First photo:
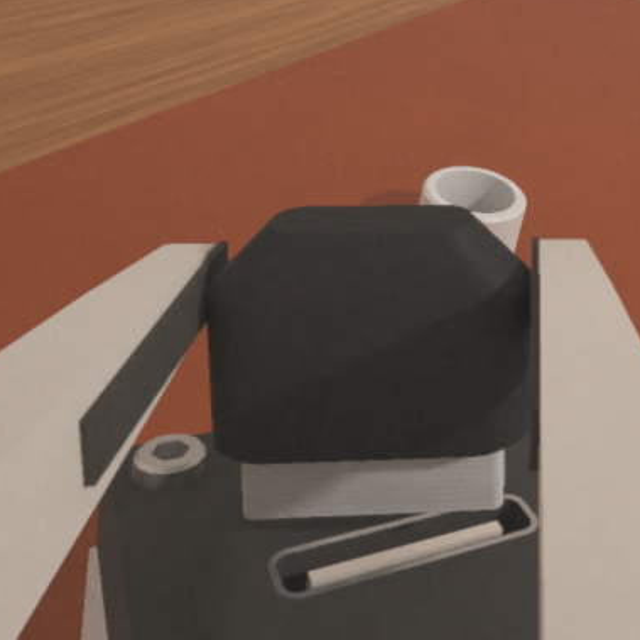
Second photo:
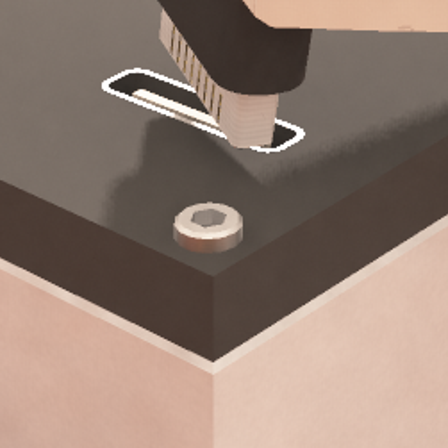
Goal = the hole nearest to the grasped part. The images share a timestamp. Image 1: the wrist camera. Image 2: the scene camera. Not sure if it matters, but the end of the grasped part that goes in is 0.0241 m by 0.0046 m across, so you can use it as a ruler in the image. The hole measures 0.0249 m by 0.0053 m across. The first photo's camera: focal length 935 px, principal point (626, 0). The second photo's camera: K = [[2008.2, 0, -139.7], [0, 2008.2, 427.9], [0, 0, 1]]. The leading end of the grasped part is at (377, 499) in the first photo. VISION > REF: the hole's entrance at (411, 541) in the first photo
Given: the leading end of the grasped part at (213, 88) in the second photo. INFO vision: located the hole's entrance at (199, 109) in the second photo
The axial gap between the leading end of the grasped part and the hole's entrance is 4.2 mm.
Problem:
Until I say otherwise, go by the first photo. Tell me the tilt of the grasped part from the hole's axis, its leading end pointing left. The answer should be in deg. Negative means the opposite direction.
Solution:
-7

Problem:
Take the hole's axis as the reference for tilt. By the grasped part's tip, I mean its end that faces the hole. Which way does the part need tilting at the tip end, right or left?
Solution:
Left

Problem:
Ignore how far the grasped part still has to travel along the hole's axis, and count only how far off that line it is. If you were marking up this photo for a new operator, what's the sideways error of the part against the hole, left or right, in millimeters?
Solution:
Left, 4 mm

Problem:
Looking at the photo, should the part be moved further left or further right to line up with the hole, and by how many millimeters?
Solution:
Further right, 4 mm

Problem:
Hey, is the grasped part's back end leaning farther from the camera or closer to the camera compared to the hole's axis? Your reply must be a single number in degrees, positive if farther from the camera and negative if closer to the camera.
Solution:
-4

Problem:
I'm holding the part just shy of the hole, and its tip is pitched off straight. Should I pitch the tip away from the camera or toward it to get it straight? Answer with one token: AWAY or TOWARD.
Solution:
TOWARD

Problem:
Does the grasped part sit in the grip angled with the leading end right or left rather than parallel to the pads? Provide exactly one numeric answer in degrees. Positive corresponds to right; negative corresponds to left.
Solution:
0

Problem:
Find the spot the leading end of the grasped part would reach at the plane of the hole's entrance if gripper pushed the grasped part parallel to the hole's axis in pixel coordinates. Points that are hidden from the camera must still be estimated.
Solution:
(372, 540)

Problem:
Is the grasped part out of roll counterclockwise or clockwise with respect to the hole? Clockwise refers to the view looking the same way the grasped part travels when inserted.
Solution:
clockwise

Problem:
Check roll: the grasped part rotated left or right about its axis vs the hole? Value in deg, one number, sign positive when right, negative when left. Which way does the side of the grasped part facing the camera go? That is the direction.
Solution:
-27

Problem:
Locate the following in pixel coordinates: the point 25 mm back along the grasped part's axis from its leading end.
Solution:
(373, 256)

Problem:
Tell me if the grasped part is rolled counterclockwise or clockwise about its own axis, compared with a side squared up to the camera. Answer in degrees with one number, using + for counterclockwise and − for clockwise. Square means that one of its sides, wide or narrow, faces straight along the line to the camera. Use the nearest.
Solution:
-10

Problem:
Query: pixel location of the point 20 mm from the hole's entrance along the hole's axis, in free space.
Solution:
(435, 345)

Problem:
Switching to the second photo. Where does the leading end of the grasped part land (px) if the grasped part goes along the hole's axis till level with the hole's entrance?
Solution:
(213, 123)

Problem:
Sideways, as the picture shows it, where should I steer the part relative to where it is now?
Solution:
Further left

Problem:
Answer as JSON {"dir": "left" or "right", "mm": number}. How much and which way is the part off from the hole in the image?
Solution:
{"dir": "right", "mm": 1}
